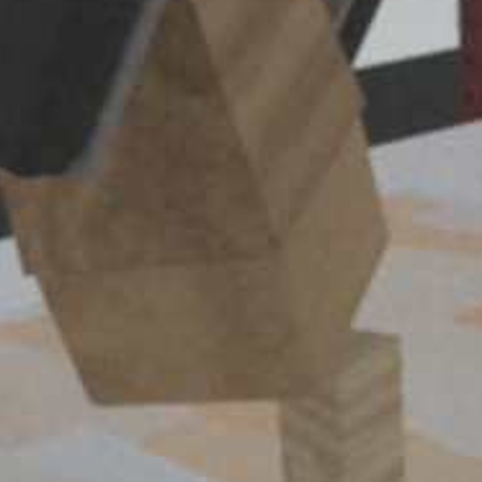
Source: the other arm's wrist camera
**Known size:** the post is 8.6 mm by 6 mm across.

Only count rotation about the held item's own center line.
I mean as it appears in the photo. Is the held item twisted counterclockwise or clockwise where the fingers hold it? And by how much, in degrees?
Clockwise, 3°
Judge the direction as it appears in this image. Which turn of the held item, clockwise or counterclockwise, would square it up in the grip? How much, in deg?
Counterclockwise, 3°
